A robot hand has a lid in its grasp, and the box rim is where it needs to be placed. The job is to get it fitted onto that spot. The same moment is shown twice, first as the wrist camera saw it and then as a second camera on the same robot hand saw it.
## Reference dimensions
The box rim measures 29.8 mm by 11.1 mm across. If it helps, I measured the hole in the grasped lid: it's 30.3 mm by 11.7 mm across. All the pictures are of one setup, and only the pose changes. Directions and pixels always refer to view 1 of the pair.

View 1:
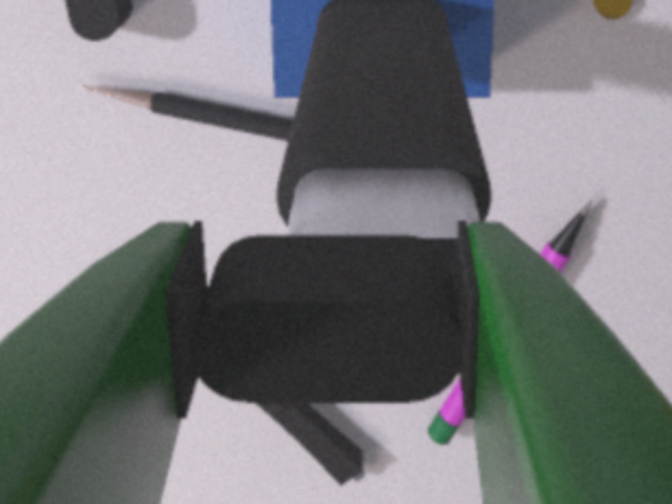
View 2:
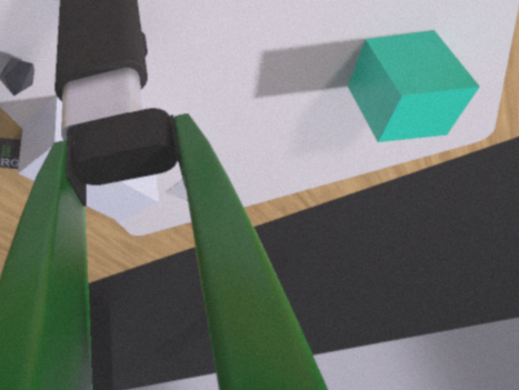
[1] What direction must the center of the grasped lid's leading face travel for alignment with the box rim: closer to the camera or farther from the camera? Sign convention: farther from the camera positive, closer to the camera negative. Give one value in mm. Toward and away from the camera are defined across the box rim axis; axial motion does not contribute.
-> -0.3
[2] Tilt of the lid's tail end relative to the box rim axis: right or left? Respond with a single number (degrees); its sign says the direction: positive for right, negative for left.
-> 0
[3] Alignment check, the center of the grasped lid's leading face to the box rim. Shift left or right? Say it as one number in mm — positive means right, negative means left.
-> 7.2
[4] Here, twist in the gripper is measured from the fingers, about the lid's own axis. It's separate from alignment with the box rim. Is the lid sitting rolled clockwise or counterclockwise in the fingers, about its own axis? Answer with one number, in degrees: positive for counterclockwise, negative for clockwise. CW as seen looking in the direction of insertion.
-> 0
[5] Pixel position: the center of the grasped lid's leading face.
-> (333, 279)

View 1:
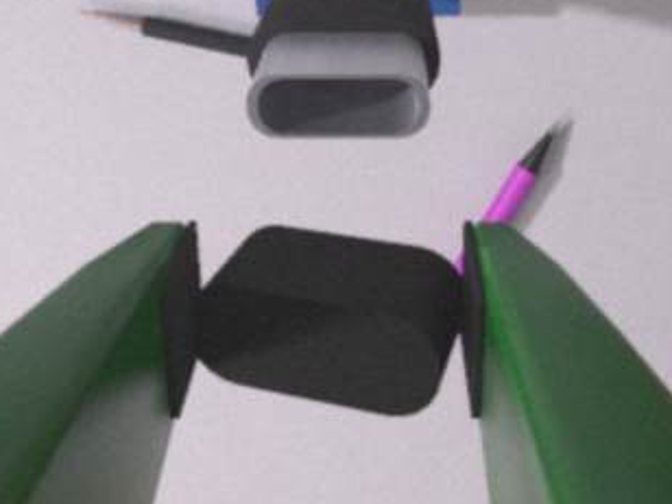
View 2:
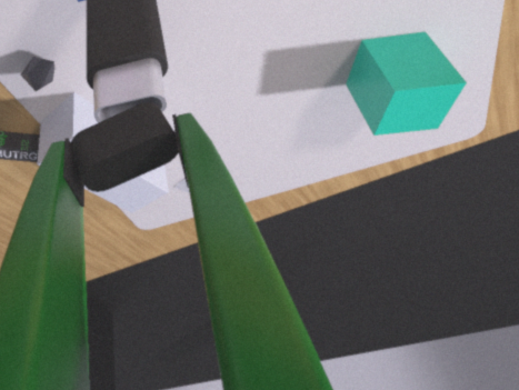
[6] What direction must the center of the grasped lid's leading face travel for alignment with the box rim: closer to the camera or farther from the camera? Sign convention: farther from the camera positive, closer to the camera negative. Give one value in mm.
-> -15.9
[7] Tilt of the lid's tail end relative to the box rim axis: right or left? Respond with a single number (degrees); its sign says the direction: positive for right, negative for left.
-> -17
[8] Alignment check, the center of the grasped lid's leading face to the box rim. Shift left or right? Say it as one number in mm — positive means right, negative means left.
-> -3.9
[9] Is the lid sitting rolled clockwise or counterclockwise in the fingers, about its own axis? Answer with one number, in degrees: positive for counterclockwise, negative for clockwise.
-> 0
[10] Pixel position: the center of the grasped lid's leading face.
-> (350, 280)

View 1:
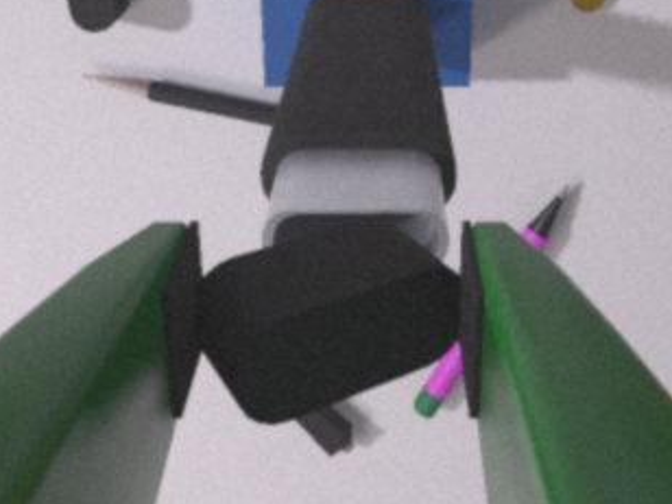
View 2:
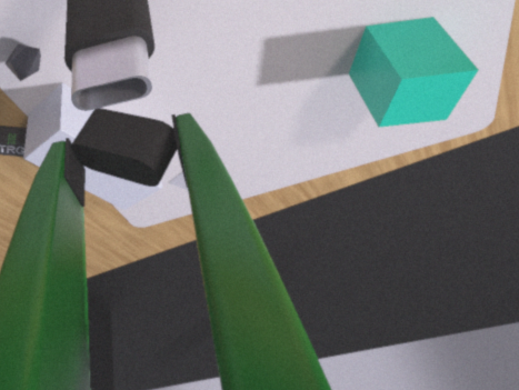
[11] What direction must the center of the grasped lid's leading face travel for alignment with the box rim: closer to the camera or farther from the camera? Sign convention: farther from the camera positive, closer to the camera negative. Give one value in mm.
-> 2.1
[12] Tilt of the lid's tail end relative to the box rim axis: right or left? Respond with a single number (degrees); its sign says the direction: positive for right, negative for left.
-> 31
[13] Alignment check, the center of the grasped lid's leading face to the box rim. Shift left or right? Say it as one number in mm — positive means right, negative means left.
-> 7.2
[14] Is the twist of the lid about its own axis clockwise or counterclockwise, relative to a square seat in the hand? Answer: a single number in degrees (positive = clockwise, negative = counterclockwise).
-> 0
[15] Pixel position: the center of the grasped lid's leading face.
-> (302, 283)

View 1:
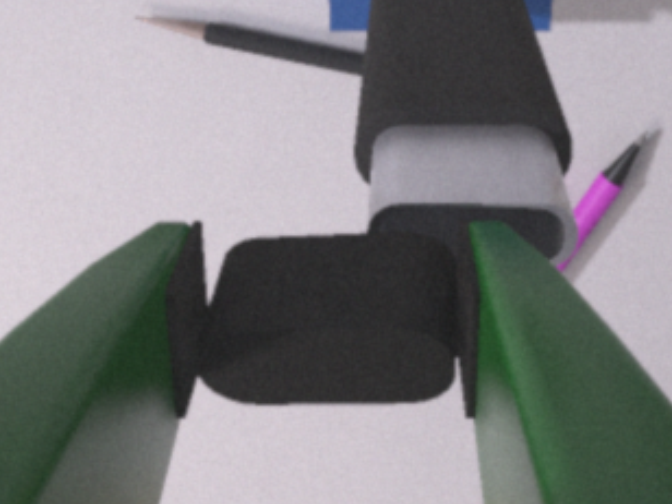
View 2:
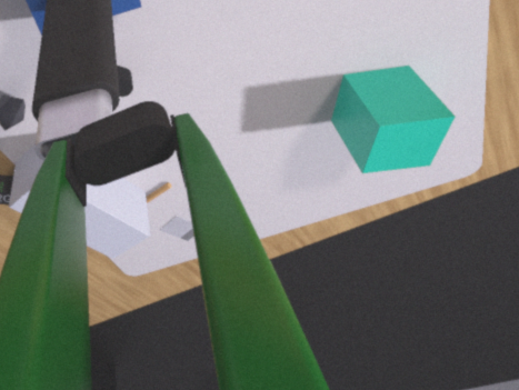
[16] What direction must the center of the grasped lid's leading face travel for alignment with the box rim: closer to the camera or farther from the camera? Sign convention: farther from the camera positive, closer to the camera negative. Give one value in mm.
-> -3.8
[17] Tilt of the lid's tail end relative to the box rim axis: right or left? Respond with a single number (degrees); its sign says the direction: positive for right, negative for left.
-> -3
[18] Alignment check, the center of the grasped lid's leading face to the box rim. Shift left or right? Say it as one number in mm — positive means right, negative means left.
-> 18.7
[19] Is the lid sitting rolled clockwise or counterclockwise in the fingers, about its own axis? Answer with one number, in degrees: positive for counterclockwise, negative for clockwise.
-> 8
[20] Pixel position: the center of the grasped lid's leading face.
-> (338, 270)

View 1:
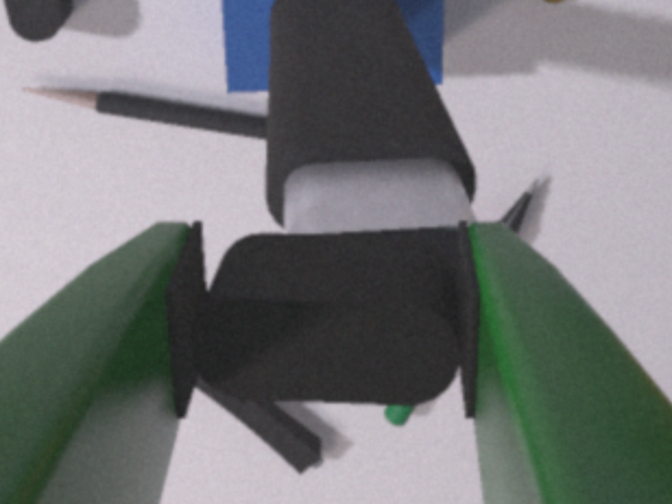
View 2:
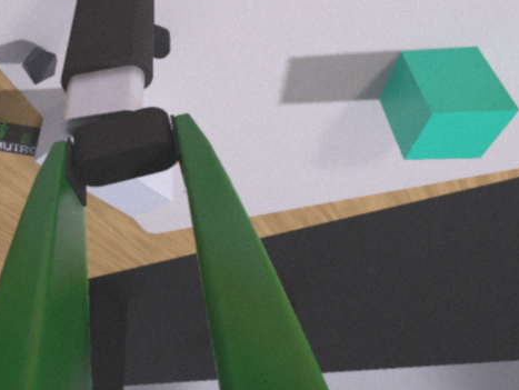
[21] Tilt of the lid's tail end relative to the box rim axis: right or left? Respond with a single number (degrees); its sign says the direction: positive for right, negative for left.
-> -10
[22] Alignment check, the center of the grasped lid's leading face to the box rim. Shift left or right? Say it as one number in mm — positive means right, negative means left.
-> 7.5
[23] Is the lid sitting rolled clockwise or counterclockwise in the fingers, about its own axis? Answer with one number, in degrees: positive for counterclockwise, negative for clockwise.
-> 0
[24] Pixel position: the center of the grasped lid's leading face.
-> (337, 280)

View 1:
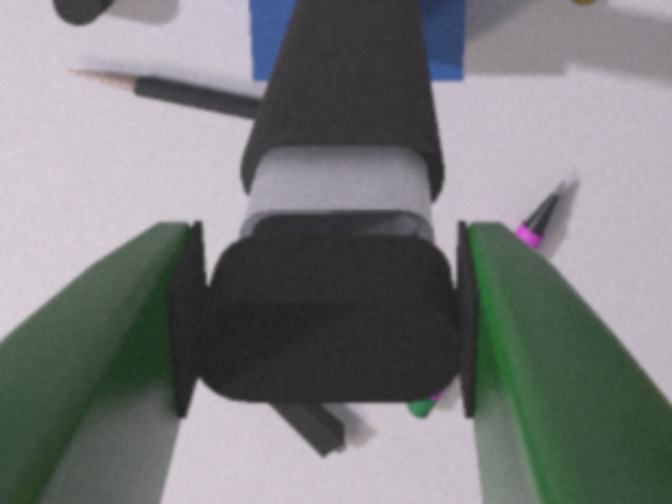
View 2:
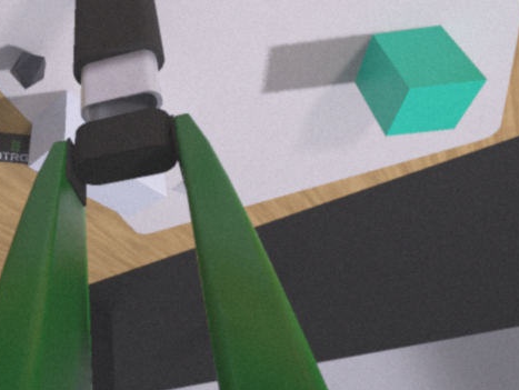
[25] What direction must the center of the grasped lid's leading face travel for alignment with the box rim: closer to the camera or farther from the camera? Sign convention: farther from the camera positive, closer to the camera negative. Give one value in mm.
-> 0.0
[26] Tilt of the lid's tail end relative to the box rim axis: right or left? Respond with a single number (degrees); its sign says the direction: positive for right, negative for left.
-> 0
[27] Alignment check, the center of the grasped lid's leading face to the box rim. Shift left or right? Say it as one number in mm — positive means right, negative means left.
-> 0.0
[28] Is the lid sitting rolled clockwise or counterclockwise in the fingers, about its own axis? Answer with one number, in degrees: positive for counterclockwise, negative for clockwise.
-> 0
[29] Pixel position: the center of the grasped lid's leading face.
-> (333, 279)
